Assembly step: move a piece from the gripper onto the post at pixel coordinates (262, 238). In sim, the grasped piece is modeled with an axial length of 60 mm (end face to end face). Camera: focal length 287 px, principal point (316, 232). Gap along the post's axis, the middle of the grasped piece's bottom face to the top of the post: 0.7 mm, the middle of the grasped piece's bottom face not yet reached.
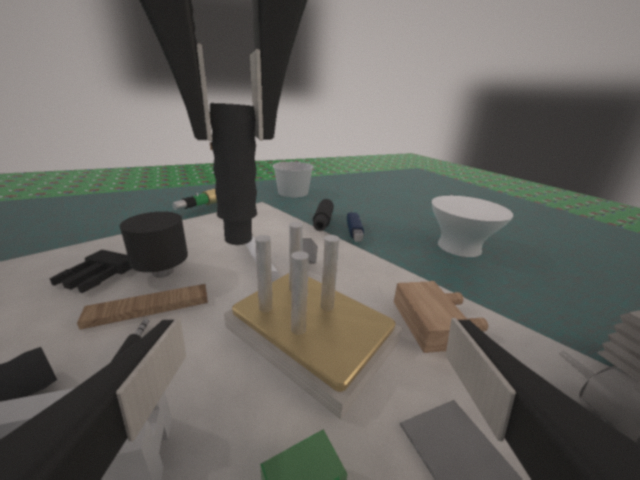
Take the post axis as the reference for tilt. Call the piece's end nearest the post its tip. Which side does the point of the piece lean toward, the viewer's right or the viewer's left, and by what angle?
The viewer's left, 2°
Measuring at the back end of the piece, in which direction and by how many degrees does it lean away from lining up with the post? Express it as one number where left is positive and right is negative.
-2°
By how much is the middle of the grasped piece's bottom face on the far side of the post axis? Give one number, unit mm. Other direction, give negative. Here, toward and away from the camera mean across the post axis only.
-0.8
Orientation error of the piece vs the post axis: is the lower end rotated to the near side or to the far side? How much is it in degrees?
Far side, 1°
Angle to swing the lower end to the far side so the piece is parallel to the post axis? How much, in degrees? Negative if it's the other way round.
-1
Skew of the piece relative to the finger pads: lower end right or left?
Left
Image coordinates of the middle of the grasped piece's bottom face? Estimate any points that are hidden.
(238, 239)
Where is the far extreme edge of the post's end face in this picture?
(262, 235)
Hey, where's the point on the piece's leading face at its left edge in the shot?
(224, 239)
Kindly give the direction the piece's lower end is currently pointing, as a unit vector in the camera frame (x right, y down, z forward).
[-0.07, 0.90, 0.42]
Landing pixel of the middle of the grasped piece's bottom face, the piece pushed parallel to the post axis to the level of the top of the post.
(238, 240)
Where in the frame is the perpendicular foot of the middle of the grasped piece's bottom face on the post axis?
(262, 237)
